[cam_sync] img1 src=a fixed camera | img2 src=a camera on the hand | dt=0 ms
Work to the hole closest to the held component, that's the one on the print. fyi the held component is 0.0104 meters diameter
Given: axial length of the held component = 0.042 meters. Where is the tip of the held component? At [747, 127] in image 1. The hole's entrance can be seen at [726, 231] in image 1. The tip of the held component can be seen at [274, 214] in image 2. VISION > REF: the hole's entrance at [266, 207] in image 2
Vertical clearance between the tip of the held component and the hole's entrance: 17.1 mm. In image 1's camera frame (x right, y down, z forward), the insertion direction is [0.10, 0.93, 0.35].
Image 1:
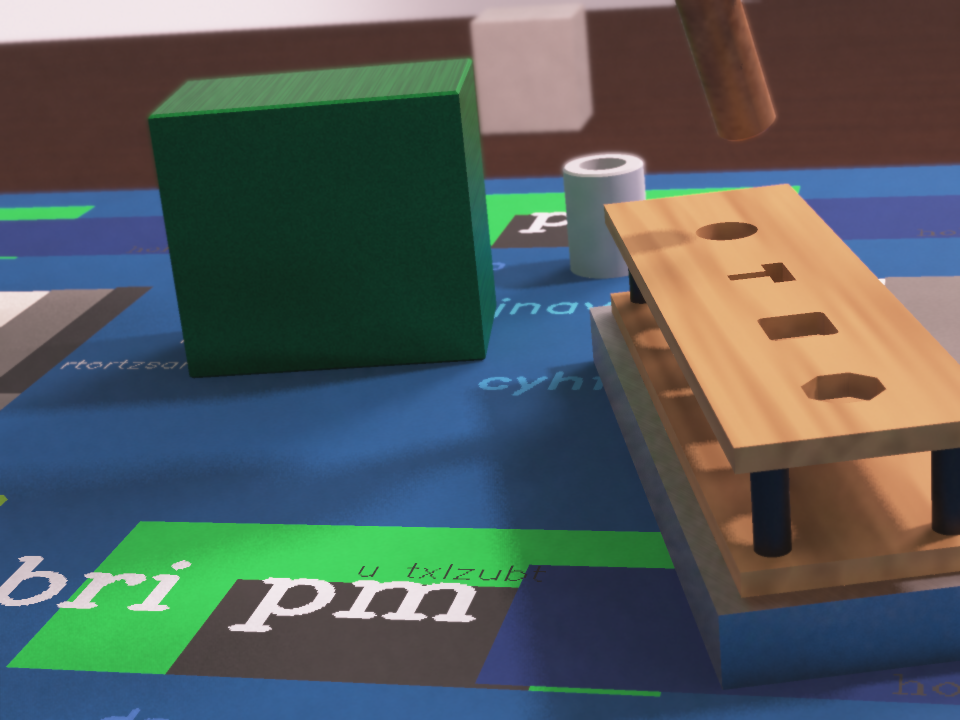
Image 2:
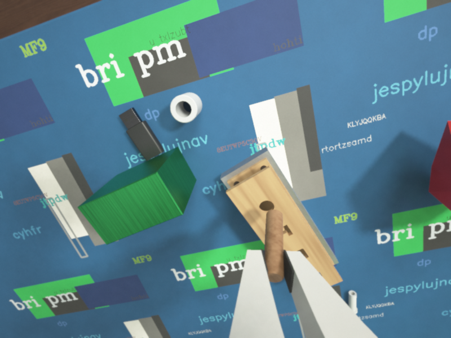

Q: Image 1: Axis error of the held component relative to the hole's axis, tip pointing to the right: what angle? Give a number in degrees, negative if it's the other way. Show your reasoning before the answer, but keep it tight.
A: Tip at [747, 127]
20 mm back along its center line: [714, 24]
If it were straight, that would be at [742, 11]
The difference has a component of 27.8 px to the left
At about 6.06 px/mm, that's 27.8 / 6.06 = 4.6 mm
Its back end leans asin(4.6 / 20) = 13° that way, so its tip points to the right
So: 13

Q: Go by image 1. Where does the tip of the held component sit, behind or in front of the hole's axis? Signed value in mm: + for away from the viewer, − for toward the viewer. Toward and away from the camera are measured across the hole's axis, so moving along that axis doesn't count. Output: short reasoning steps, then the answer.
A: Image 1: tip at [747, 127], hole at [726, 231]
Image 2: tip at [274, 214], hole at [266, 207]
Let g be the gap along the axis, d the offset away from image 1's camera, and s the offset to the right in image 1
s ≈ 4.4 mm
In image 1 it looks 17.4 mm out along the axis: 0.96 g + 0.29 d = 17.4
In image 2 it looks 5.3 mm out along the axis: 0.52 g - 0.84 d - 0.12 s = 5.3
Solving: g = 17.0 mm, d = 3.6 mm
So: 3.6

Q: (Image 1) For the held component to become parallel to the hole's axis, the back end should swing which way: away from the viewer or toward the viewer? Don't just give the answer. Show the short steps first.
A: If it were straight, the held component would be seen about 76° from end-on
It's seen about 64° from end-on
Its back end leans 76 - 64 = 12° toward the viewer, so its tip points away from the viewer
So: away
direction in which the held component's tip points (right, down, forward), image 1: [0.34, 0.80, 0.50]
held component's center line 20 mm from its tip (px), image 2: [273, 240]
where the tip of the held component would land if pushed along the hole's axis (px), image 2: [270, 201]
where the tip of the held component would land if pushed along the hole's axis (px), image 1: [751, 223]
